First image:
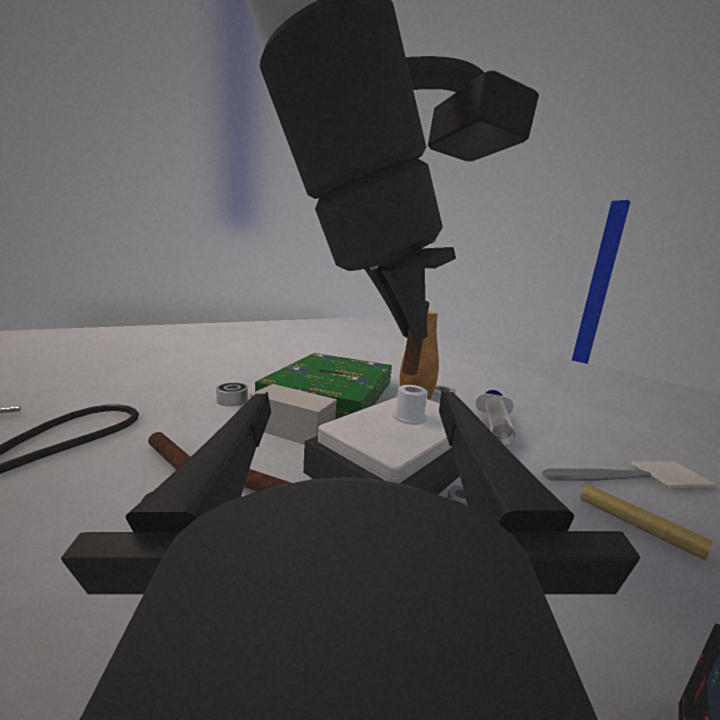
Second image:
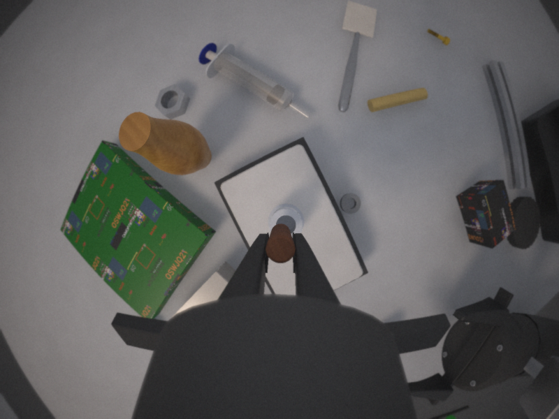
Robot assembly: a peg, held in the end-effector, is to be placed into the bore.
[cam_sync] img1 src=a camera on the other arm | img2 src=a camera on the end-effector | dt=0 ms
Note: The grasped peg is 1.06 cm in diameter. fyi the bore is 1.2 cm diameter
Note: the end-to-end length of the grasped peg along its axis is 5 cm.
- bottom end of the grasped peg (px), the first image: (409, 373)
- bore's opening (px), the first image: (413, 389)
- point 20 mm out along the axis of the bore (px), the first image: (416, 361)
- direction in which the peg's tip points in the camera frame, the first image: [-0.12, 0.96, 0.27]
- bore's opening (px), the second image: (285, 225)
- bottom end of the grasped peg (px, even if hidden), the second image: (280, 233)
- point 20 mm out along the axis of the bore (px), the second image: (285, 230)
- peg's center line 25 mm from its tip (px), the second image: (280, 239)
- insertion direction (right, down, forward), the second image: [0.01, -0.06, 1.00]
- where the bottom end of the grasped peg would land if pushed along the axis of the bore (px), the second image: (281, 230)
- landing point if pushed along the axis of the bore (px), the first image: (407, 388)
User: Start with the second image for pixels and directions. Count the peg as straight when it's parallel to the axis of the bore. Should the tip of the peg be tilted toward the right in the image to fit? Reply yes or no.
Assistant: yes
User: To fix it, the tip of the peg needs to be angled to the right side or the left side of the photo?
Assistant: It needs to be angled to the right side.
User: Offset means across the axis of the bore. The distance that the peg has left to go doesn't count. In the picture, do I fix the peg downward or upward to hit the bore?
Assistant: Fix it upward in the picture.
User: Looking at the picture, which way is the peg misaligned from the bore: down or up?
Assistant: Down
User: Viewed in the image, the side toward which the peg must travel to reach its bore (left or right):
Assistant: Right
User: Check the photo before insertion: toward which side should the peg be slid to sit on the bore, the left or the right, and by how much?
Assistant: The right, 2.8 mm
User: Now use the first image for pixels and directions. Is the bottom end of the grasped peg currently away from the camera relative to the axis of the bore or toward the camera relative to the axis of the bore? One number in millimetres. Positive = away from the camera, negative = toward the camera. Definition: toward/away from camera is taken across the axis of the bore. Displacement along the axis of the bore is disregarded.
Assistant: 0.9
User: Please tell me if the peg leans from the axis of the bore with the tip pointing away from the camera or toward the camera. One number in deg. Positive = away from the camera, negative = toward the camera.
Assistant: 0
